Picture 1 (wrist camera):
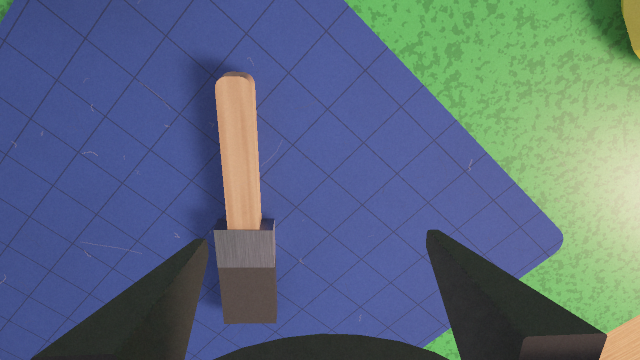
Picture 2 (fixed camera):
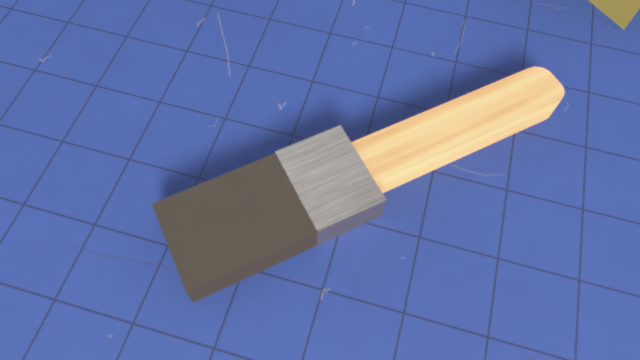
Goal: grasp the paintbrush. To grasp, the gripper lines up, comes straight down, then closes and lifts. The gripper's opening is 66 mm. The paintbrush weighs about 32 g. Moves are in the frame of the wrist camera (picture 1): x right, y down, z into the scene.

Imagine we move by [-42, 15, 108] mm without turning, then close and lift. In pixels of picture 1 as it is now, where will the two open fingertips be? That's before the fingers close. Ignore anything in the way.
[186, 242] and [303, 237]

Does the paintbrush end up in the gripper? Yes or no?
No

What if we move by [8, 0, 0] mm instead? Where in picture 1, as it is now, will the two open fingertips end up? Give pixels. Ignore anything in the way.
[232, 246] and [451, 237]

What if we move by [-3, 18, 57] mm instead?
[236, 265] and [385, 260]

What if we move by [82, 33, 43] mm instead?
[438, 309] and [599, 303]

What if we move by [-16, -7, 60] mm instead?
[209, 208] and [356, 202]

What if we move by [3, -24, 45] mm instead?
[246, 169] and [405, 163]

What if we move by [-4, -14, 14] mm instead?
[207, 196] and [403, 189]

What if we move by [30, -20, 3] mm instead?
[308, 181] and [521, 173]
